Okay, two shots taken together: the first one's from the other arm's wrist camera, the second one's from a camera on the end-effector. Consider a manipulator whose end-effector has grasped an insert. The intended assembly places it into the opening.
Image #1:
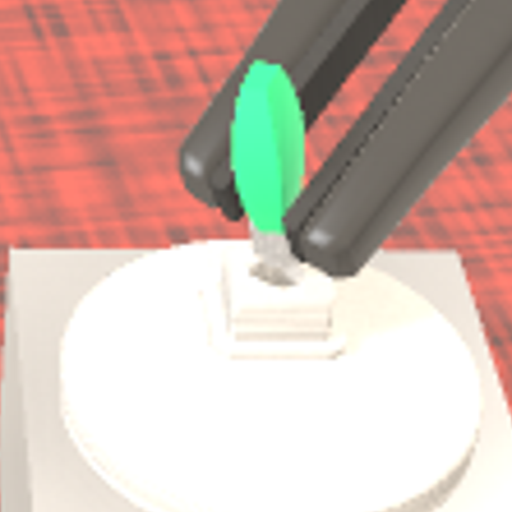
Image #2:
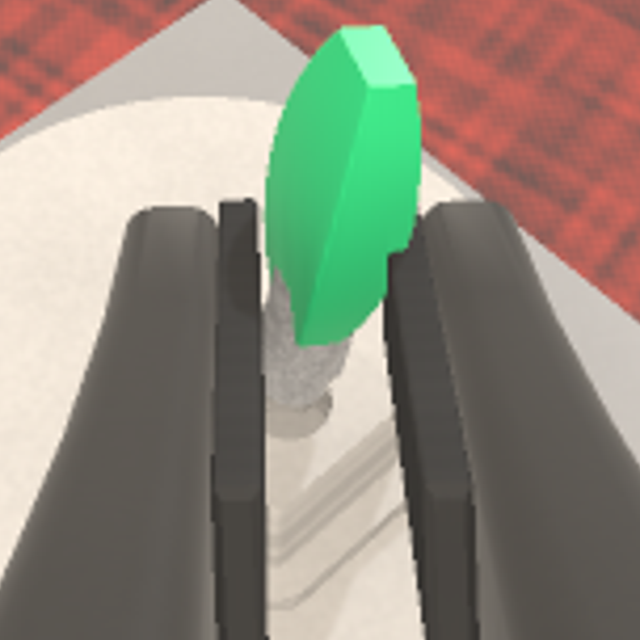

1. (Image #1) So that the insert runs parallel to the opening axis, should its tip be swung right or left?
Left
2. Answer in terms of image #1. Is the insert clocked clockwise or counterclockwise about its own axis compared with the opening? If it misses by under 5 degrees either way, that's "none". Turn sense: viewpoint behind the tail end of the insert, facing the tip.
Clockwise
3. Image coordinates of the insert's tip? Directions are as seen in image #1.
(282, 255)
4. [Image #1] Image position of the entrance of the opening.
(279, 271)
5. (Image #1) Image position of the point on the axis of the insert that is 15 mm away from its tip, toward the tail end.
(269, 152)
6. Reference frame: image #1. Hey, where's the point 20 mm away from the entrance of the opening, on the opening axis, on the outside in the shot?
(301, 133)
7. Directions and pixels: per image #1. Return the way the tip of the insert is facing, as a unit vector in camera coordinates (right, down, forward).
[0.21, 0.78, 0.59]
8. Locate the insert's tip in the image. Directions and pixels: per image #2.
(288, 374)
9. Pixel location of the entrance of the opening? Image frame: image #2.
(286, 398)
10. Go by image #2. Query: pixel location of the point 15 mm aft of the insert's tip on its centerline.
(338, 193)
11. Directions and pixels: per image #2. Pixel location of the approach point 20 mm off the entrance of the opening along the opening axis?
(298, 187)
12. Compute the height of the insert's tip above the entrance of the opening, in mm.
2
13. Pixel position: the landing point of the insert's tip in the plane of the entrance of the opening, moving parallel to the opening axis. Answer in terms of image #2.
(287, 399)
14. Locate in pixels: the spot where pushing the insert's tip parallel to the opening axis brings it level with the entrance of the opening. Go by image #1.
(279, 271)
